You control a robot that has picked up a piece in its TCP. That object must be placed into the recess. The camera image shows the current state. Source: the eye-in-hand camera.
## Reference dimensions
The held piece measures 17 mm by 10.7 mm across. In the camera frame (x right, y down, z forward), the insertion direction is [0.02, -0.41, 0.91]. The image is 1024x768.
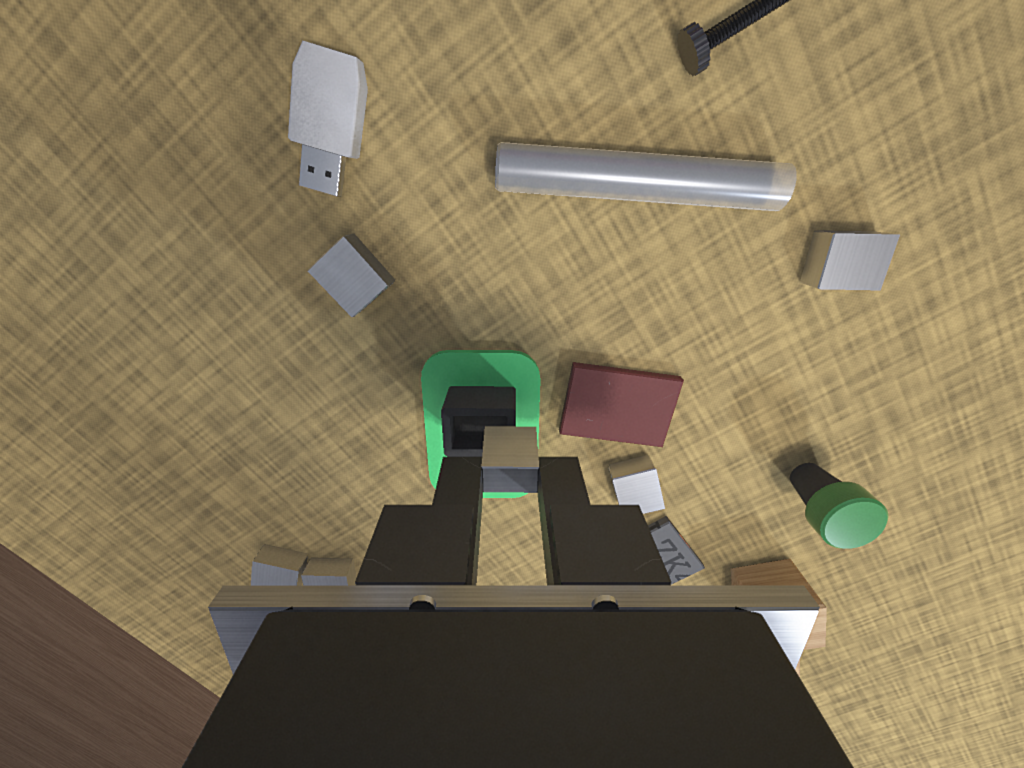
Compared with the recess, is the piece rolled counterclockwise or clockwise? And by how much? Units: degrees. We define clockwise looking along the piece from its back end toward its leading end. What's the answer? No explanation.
0°

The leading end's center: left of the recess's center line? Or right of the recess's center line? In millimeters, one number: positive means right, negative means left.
10.9

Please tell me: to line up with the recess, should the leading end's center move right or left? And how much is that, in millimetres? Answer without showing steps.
10.9 mm left

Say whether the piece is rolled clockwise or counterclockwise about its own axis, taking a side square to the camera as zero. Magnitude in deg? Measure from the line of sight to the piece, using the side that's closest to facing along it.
0°

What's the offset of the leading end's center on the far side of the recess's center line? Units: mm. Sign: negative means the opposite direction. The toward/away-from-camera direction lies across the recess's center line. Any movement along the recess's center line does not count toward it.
-1.0

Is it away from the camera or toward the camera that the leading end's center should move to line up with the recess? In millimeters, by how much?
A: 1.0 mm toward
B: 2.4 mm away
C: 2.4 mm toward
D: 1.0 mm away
D

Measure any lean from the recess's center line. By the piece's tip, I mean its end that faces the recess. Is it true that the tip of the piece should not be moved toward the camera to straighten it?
Yes

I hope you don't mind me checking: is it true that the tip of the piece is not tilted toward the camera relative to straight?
No

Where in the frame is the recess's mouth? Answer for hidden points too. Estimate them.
[478, 433]

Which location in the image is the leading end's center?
[510, 438]

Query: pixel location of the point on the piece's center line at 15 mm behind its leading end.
[510, 468]

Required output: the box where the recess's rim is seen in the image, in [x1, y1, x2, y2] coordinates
[449, 415, 507, 449]

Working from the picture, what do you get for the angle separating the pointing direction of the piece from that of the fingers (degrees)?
9

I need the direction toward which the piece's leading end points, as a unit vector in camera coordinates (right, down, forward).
[0.02, -0.54, 0.84]

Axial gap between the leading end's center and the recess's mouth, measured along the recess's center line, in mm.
3.5 mm

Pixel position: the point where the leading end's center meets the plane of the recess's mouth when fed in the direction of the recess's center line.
[510, 433]
